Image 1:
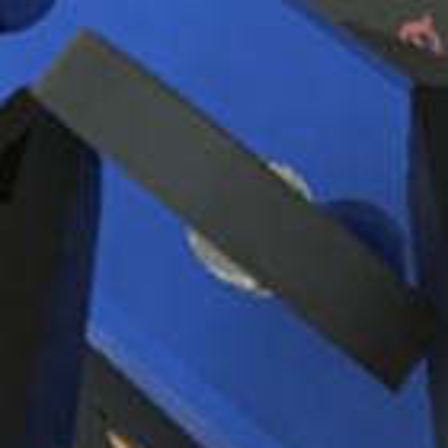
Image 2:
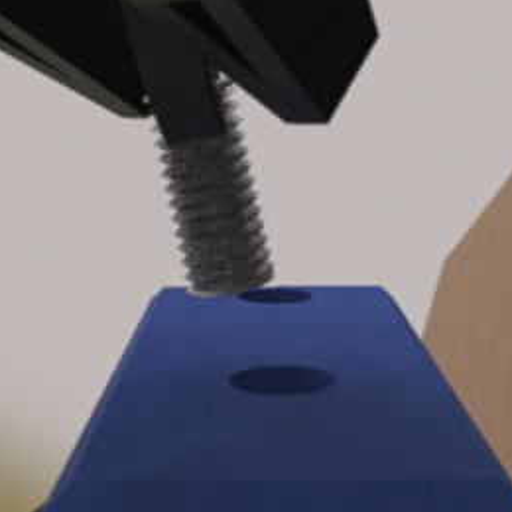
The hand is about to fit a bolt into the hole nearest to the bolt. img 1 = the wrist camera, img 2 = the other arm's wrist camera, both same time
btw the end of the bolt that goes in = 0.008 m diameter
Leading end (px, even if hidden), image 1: (269, 239)
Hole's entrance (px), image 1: (349, 257)
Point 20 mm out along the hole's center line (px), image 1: (364, 179)
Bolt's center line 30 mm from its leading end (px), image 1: (228, 198)
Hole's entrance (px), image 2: (282, 379)
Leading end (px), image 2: (232, 285)
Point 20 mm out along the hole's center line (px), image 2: (281, 138)
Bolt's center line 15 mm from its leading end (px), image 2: (194, 113)
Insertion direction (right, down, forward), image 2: [0.00, 0.98, 0.19]
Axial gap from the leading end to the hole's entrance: 7.2 mm
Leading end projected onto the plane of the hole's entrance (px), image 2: (233, 366)
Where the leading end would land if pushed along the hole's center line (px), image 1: (269, 264)

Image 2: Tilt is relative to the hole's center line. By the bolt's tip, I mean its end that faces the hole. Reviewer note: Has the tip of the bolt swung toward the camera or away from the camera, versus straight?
The tip has swung 3° away from the camera.

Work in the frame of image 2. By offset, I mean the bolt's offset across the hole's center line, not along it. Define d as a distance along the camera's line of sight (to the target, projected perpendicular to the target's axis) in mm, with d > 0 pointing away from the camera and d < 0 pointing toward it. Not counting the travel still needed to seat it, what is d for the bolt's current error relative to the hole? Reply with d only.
4.4

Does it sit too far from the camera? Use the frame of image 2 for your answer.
Yes.

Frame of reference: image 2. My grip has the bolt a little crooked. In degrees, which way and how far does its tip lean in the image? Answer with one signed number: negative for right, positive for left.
-11°

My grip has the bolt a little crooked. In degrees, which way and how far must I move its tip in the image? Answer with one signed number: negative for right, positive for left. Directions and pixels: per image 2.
11°
